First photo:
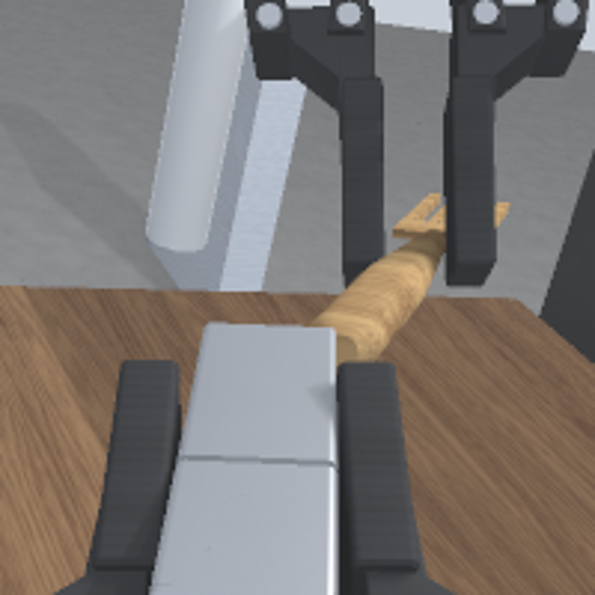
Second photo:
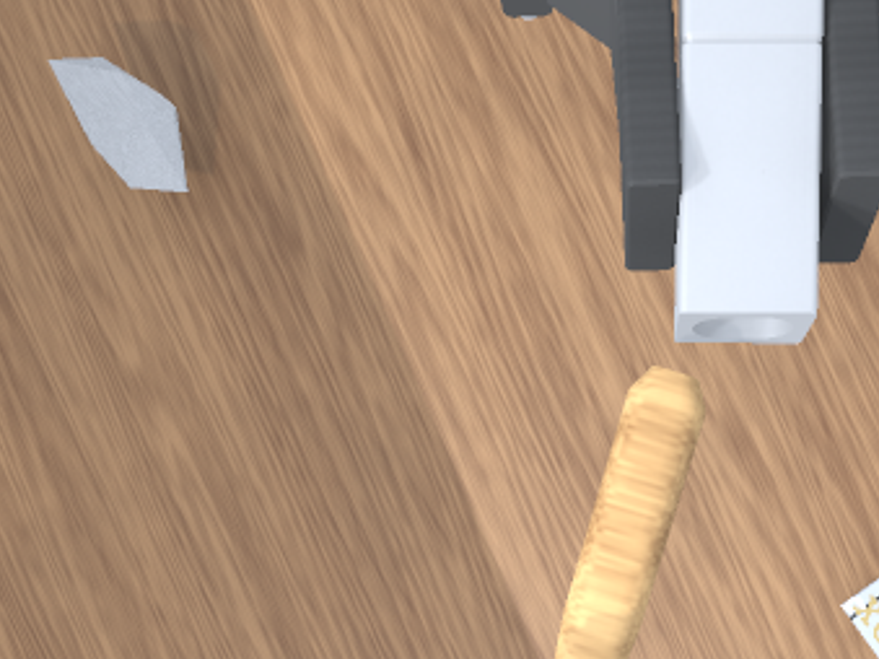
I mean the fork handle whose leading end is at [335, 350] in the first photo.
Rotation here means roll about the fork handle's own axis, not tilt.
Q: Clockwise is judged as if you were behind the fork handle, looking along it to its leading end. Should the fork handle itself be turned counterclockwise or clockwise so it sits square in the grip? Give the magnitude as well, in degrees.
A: 4° clockwise

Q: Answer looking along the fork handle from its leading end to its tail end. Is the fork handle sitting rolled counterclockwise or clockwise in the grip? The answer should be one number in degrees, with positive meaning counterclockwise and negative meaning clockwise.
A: -4
